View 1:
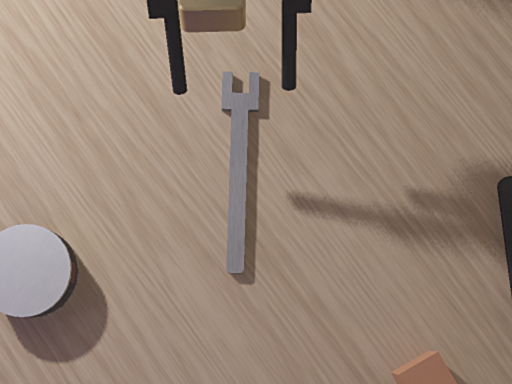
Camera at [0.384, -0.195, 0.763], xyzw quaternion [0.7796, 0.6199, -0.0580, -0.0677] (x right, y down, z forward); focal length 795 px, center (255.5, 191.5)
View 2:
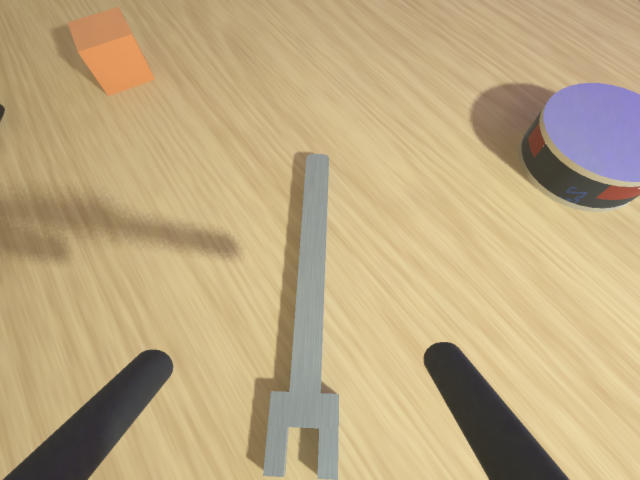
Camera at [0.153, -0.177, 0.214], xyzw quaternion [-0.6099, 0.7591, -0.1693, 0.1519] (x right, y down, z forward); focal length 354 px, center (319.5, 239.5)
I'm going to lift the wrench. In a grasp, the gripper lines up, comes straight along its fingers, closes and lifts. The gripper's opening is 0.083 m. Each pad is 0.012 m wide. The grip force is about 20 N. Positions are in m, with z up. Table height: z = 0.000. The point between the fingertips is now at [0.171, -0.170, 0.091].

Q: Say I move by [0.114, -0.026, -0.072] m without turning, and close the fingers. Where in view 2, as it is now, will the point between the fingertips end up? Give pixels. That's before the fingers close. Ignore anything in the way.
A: [314, 190]

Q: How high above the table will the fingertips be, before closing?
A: 0.019 m

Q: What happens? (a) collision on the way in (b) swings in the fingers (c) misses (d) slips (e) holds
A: c

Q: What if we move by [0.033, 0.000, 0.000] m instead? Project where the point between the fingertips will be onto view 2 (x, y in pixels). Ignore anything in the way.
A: [281, 271]

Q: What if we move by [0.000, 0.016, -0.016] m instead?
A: [259, 377]
